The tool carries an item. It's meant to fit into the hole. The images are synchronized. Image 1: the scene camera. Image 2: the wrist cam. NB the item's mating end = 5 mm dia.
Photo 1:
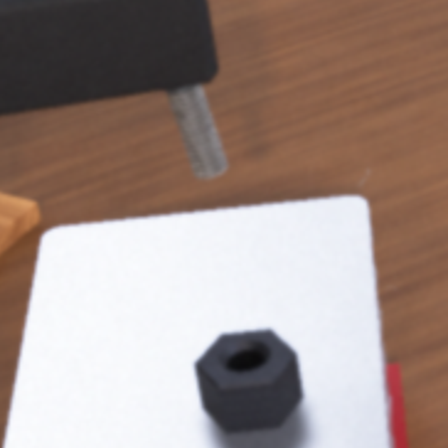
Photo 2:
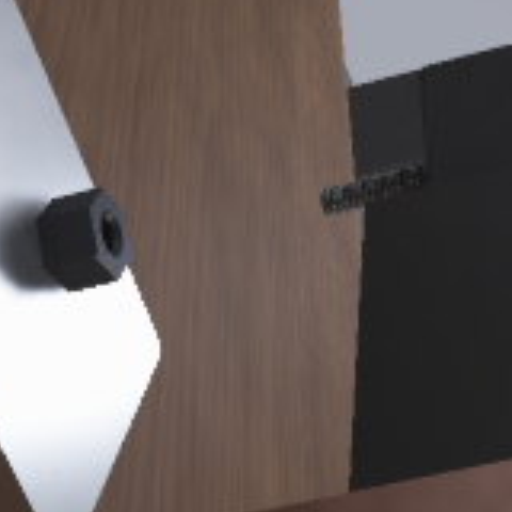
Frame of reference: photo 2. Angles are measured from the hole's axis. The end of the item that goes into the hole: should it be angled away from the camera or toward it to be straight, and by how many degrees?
Toward the camera, 9°

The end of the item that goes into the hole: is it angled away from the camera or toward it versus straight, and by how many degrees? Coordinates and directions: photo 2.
Away from the camera, 9°

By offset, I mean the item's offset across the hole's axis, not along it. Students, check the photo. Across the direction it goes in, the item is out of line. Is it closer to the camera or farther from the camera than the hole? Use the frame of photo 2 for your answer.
Farther

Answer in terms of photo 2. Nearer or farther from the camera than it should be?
farther

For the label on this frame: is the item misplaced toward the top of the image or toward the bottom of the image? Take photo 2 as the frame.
Bottom

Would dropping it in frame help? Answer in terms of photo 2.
No

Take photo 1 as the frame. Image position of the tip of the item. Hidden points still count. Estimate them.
[211, 170]

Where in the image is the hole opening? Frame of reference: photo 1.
[244, 355]

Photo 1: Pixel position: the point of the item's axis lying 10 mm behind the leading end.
[190, 107]

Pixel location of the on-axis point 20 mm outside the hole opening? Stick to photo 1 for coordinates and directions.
[225, 247]

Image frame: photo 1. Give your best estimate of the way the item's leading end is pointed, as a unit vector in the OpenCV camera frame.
[0.22, 0.82, 0.52]

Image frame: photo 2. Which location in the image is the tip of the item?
[325, 203]

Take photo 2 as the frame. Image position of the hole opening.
[111, 233]

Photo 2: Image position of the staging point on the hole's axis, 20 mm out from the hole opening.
[226, 205]

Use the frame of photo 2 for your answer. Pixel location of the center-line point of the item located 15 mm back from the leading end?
[412, 181]

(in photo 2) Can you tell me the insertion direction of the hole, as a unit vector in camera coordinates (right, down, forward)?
[-0.96, 0.24, 0.13]

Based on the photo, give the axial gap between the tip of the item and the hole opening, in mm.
35.7 mm

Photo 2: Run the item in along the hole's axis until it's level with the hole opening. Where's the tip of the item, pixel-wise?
[121, 253]

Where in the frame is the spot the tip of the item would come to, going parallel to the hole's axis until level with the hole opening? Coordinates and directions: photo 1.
[246, 371]

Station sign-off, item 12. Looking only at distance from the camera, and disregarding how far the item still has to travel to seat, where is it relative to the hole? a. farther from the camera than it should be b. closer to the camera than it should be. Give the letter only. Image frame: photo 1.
b

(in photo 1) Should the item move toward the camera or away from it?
away
